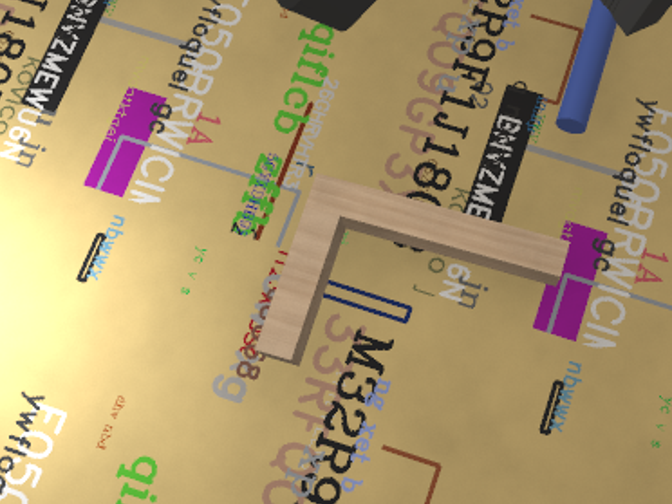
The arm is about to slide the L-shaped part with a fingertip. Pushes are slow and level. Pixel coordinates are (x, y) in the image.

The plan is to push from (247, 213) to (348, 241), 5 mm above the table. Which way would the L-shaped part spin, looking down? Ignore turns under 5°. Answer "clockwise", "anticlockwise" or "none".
none
